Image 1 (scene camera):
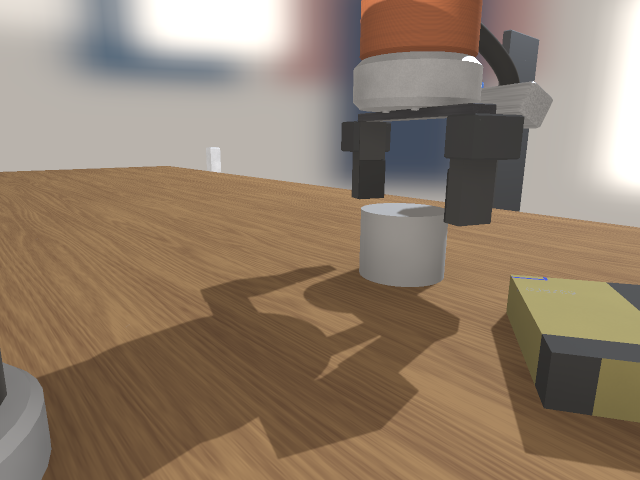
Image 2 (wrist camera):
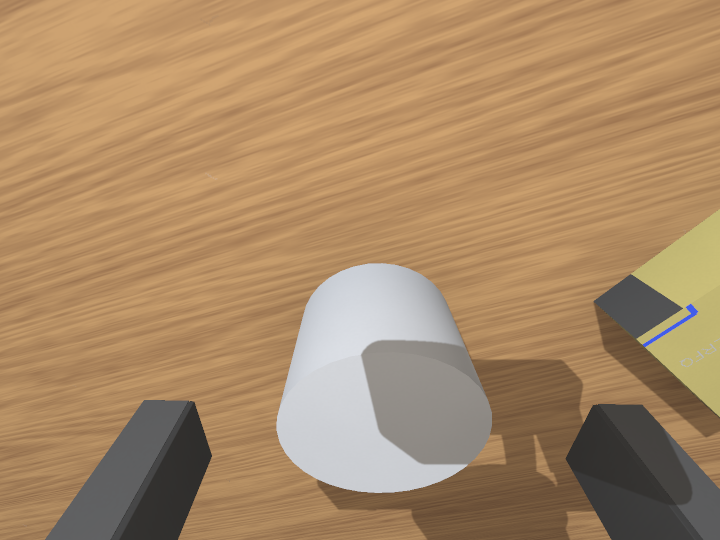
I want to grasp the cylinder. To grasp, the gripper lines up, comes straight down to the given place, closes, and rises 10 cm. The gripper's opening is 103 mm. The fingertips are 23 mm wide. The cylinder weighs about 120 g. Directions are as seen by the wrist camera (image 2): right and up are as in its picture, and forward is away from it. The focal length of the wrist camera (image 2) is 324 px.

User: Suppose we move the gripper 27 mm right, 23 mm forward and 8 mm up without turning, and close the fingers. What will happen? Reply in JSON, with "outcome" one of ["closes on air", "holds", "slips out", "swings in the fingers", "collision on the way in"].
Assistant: {"outcome": "collision on the way in"}
